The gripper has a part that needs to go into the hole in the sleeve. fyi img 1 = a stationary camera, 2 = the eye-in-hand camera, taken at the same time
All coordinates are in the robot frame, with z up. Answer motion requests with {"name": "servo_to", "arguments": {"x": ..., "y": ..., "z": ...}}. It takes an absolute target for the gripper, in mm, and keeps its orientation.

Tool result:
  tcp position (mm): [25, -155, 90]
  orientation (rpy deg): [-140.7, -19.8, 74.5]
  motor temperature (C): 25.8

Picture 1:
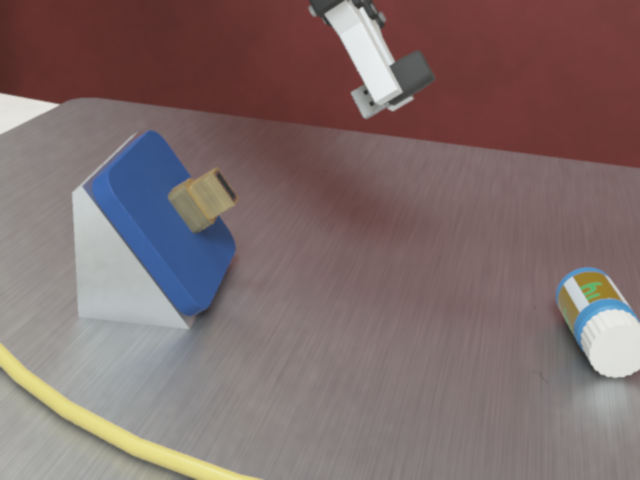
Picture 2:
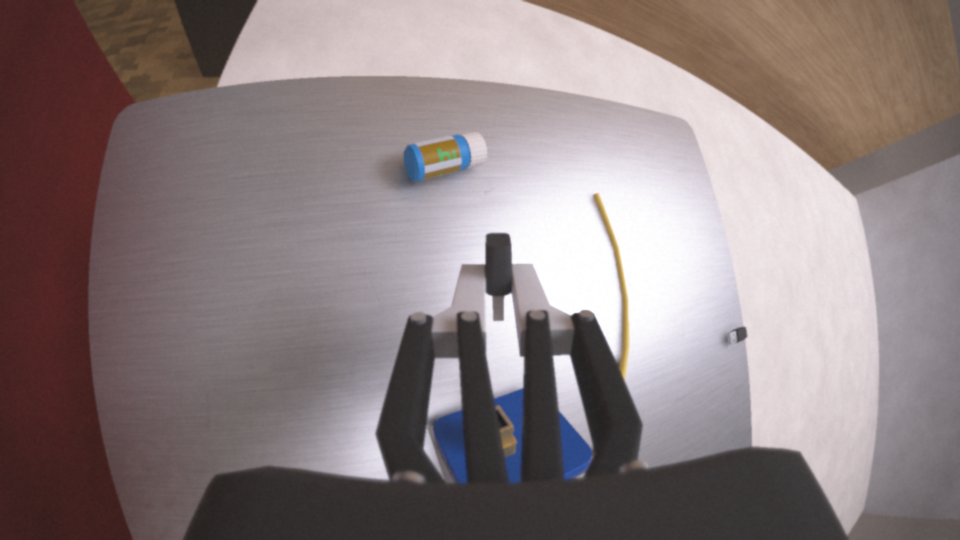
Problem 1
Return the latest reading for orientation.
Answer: [-140.7, -19.8, 74.5]
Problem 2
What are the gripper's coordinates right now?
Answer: [25, -155, 90]
